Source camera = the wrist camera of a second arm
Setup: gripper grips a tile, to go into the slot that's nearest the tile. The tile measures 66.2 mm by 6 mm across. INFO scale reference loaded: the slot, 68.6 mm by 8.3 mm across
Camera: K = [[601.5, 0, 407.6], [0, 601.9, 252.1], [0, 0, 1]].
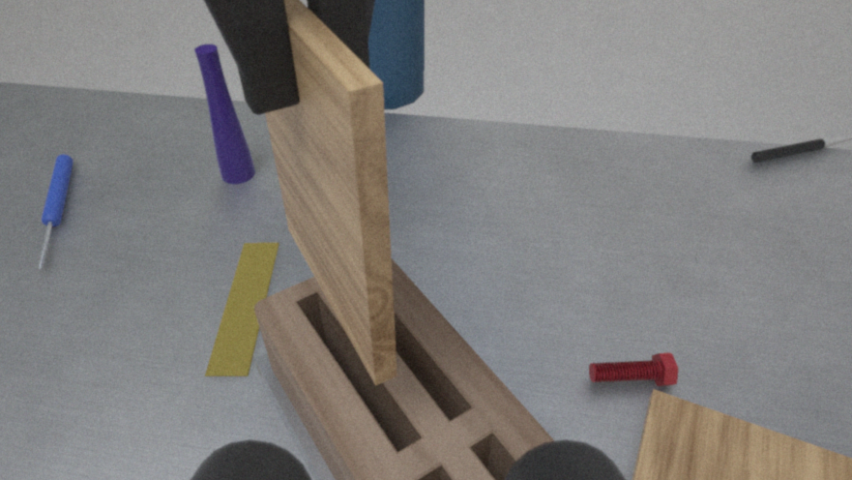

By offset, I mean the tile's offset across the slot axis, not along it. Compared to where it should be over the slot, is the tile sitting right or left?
left
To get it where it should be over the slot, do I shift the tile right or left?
right
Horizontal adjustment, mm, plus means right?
2 mm
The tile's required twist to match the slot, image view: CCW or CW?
CCW
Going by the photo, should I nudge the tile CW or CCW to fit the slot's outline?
Nudge it 5° CCW.
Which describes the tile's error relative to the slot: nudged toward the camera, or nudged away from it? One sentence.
It's nudged away from the camera.
